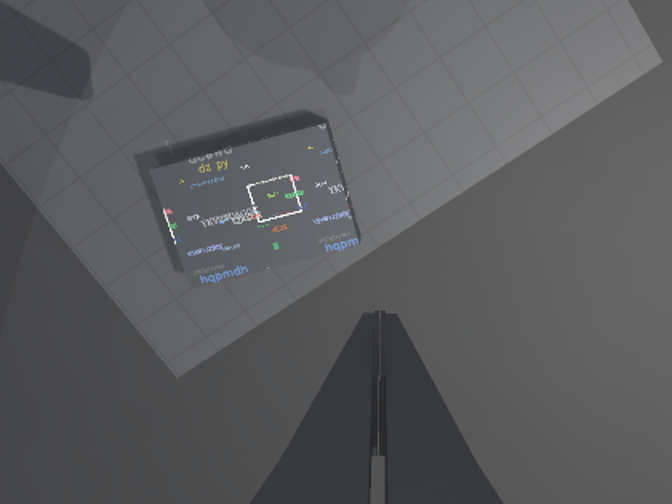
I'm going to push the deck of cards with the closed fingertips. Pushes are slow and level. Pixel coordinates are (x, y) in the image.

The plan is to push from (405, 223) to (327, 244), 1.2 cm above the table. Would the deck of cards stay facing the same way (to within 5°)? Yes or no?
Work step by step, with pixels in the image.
In the image, it goes mostly left.
The center of mass is at (259, 204).
The push's line passes below the center of mass.
Pushing left, below the center of mass, turns it clockwise.
Answer: No
